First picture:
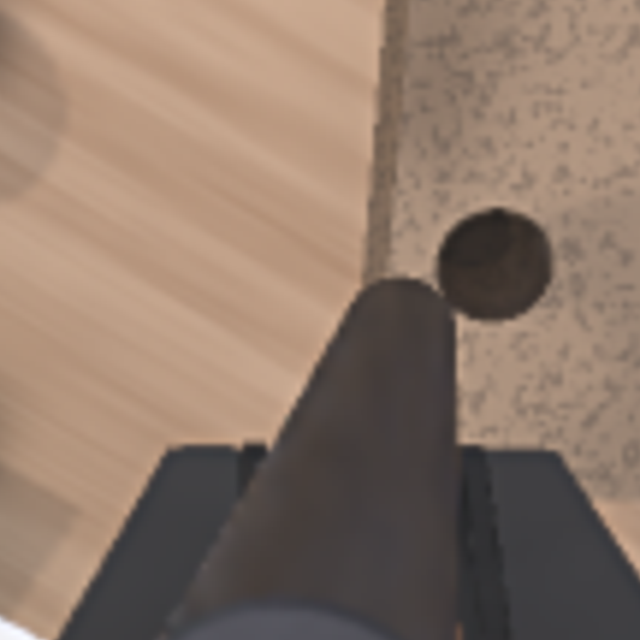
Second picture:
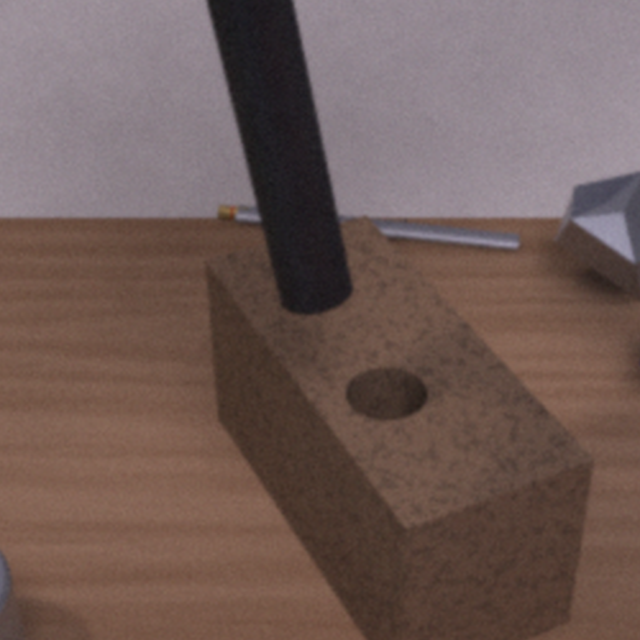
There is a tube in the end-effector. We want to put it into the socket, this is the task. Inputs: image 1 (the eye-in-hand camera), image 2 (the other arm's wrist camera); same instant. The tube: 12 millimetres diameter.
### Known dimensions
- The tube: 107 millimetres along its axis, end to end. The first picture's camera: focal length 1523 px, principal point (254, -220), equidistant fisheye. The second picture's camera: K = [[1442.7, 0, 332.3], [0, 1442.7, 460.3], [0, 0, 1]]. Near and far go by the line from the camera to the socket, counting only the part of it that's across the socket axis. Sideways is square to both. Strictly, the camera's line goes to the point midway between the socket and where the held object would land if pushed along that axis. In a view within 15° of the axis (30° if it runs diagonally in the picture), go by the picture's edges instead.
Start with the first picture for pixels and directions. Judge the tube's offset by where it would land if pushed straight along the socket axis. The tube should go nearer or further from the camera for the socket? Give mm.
Further, 5.2 mm.
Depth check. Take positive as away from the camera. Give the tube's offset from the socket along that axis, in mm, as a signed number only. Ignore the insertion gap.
-5.2
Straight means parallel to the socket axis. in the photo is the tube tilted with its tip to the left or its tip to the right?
right
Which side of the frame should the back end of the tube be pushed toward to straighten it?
Right
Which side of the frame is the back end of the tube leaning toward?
Left
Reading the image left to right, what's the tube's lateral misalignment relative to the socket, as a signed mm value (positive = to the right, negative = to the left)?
-12.7 mm
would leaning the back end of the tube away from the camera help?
yes
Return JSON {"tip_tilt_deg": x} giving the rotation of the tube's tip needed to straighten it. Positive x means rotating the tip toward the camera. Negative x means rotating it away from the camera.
{"tip_tilt_deg": 11}
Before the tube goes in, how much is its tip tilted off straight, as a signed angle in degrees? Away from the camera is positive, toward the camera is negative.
+11°
